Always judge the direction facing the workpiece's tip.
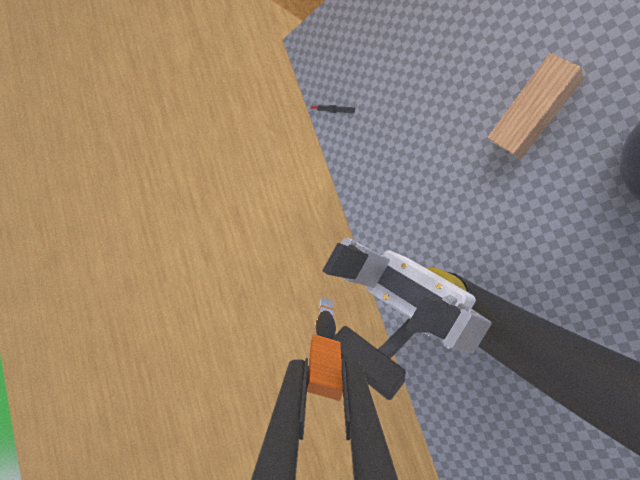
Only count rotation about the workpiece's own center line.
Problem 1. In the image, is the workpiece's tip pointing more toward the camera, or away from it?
Away
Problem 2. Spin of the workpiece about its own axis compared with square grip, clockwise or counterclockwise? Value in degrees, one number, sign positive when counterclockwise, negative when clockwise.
17.5
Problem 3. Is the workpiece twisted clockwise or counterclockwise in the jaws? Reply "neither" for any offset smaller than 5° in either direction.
Counterclockwise
